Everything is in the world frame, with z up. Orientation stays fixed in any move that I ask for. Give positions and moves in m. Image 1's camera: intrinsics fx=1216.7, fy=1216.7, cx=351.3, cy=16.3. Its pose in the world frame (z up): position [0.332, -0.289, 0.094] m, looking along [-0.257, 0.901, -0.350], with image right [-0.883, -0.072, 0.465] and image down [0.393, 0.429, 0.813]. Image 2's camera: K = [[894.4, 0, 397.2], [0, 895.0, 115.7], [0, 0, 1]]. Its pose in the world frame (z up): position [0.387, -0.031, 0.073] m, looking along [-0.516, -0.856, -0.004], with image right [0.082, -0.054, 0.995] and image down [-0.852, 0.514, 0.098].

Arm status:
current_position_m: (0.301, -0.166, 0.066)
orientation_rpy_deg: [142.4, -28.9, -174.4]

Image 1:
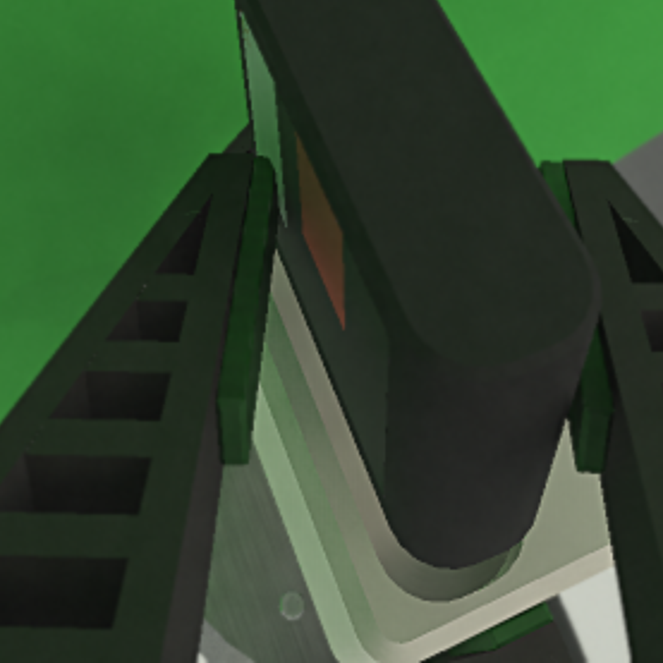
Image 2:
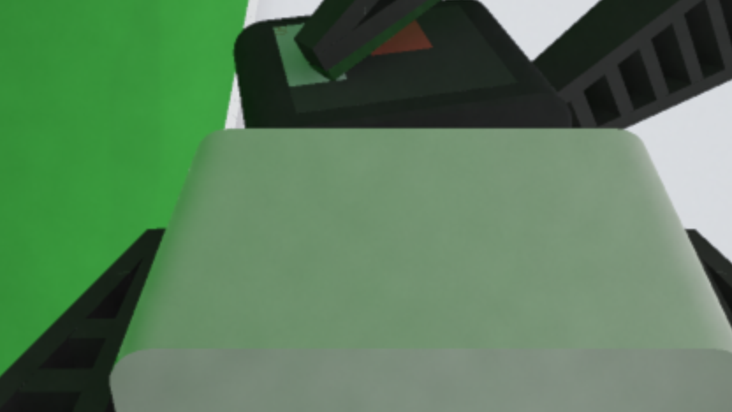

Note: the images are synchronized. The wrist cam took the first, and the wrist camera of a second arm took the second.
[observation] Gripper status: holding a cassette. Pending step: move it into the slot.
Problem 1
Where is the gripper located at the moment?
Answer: (0.301, -0.166, 0.066)
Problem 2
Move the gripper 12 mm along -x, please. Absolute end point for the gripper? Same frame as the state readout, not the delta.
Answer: (0.289, -0.166, 0.066)
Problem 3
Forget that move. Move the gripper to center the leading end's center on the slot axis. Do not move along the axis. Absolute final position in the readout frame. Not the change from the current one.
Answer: (0.301, -0.166, 0.066)
